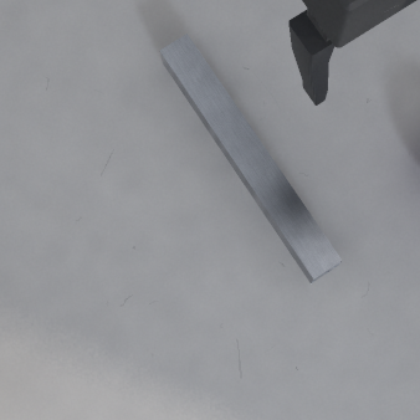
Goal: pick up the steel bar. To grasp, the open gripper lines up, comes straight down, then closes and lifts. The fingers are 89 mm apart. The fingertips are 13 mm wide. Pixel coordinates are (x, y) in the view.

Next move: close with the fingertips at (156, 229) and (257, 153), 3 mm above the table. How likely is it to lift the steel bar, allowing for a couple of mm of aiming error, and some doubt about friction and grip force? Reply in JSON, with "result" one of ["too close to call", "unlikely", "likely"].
{"result": "unlikely"}
